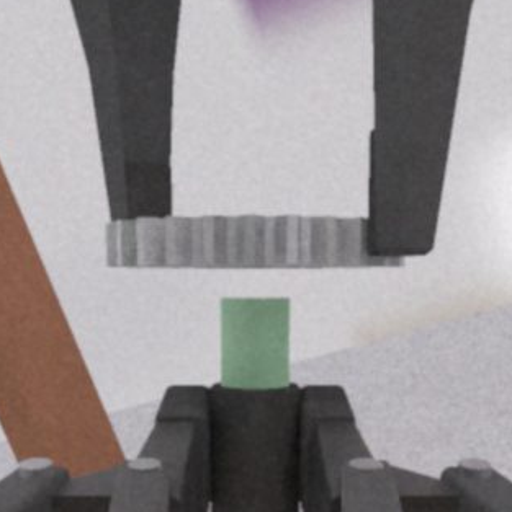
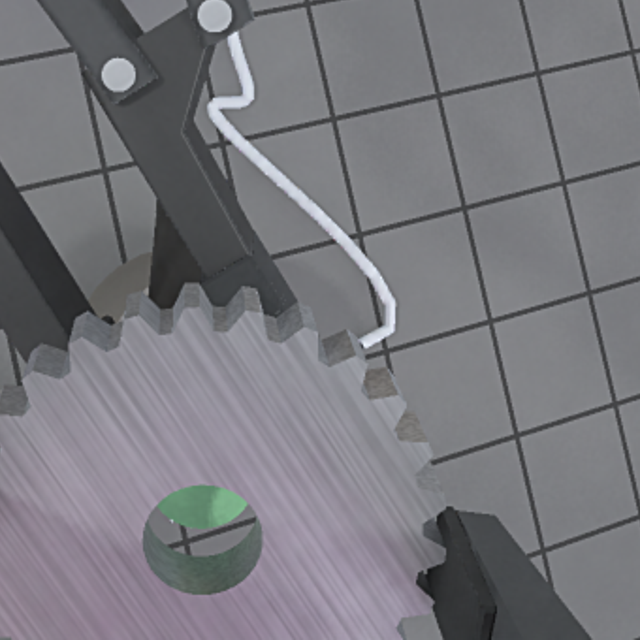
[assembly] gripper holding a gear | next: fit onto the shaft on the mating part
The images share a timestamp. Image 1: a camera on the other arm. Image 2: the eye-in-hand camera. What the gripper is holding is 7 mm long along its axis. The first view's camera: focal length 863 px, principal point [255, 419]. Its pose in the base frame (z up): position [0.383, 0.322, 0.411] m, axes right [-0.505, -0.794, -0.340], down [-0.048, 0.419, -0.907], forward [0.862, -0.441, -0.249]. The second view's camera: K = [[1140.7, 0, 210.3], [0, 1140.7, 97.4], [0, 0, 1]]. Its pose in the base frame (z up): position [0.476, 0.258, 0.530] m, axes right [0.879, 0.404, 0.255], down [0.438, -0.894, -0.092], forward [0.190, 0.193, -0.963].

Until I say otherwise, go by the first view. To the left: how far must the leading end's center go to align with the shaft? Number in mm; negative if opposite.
0
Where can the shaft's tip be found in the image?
[255, 298]
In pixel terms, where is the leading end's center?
[255, 267]
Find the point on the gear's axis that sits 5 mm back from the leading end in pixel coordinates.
[255, 239]
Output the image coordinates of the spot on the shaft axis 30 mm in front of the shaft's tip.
[255, 130]
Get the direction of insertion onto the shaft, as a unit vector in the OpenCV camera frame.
[0.00, 0.99, 0.16]
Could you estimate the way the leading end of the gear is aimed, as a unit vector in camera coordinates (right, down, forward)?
[0.00, 0.99, 0.16]
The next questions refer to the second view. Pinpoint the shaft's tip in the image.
[202, 479]
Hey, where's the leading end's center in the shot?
[201, 504]
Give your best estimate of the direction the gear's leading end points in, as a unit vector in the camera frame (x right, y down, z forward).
[-0.02, -0.18, 0.98]
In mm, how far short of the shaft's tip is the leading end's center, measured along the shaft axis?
6 mm
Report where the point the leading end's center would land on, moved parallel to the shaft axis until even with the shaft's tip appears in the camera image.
[201, 479]
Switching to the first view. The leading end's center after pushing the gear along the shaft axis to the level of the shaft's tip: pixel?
[255, 298]
